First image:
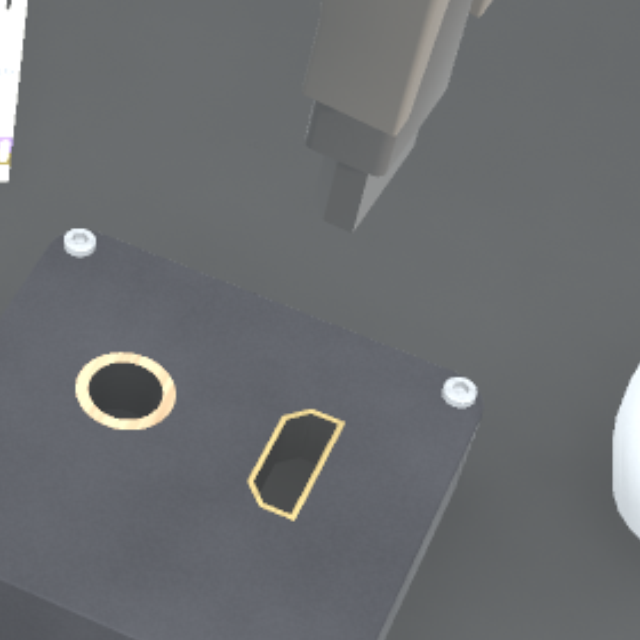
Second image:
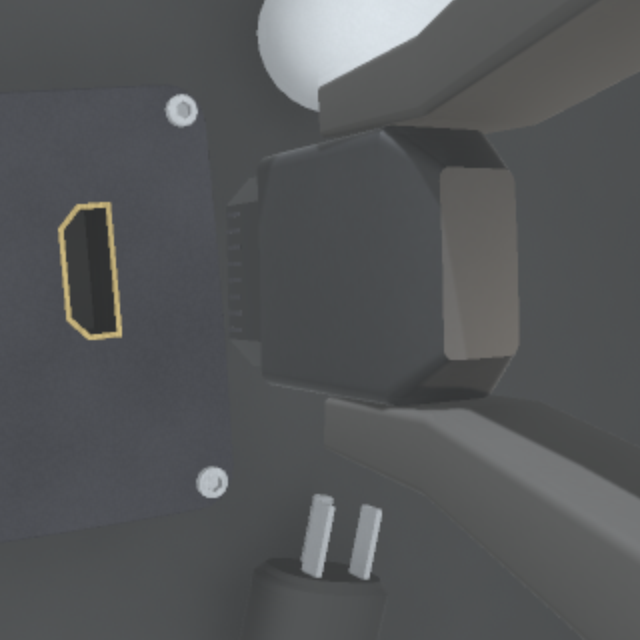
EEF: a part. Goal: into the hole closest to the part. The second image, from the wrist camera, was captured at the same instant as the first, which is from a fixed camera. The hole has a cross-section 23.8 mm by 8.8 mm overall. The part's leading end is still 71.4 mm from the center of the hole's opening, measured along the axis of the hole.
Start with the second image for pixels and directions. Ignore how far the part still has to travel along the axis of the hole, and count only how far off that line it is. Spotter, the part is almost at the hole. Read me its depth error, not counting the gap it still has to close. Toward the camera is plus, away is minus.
+1.5 mm

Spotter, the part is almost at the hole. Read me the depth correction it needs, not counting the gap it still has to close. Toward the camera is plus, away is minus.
-1.5 mm
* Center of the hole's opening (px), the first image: [292, 459]
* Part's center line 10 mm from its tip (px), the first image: [371, 133]
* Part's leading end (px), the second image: [256, 271]
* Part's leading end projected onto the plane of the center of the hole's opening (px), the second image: [82, 272]
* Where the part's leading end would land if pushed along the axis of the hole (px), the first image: [284, 456]

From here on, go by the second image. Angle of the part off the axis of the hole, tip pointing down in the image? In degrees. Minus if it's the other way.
+1

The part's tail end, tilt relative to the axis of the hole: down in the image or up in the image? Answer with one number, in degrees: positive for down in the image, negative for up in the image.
-1
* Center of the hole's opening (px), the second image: [89, 271]
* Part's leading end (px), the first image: [359, 179]
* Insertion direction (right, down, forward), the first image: [-0.03, 0.61, 0.79]
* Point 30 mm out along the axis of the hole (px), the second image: [147, 271]
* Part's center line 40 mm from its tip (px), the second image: [451, 264]
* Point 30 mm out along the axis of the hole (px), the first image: [321, 353]

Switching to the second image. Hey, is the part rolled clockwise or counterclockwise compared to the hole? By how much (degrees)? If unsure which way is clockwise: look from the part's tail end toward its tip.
Clockwise, 4°

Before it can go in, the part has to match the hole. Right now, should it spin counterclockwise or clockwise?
counterclockwise
